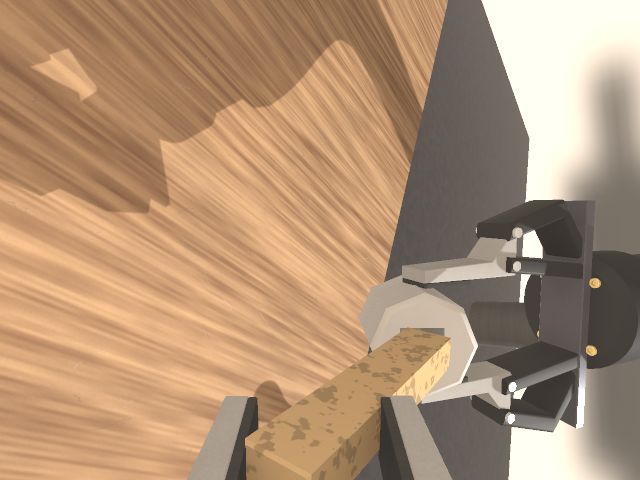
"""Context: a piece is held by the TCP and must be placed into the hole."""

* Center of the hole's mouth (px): x=421, y=343
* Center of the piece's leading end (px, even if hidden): x=428, y=346
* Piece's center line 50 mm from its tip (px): x=360, y=406
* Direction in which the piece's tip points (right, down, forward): [0.57, -0.08, 0.82]
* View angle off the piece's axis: 27.0°
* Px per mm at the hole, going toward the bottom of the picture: 2.5
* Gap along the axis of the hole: 10.3 mm
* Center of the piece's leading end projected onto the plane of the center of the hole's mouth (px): x=420, y=337

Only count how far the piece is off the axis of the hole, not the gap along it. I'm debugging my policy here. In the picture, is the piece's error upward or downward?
Upward

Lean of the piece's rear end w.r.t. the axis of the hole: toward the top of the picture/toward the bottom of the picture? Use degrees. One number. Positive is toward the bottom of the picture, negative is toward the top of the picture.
0.9

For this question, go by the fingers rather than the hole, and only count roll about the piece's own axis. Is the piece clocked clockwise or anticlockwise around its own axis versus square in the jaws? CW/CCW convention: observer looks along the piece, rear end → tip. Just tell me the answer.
Clockwise

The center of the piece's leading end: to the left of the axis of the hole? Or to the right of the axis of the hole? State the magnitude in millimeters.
Left, 0.6 mm

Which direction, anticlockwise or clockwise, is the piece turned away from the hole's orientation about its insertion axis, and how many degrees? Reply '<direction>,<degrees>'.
clockwise,3.3

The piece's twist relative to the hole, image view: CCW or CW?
CW

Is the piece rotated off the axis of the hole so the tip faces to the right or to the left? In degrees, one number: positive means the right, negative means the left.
34.9

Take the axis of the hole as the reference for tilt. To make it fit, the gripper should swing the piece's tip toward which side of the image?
Left
